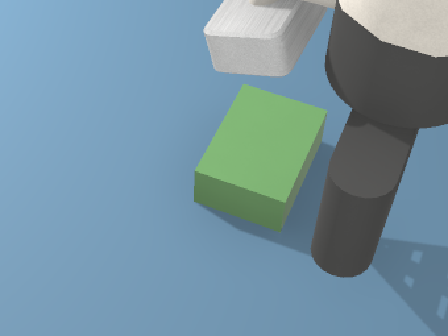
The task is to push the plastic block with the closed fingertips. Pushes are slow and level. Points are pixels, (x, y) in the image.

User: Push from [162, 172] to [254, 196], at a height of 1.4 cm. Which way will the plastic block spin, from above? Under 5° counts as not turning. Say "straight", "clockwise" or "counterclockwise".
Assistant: counterclockwise
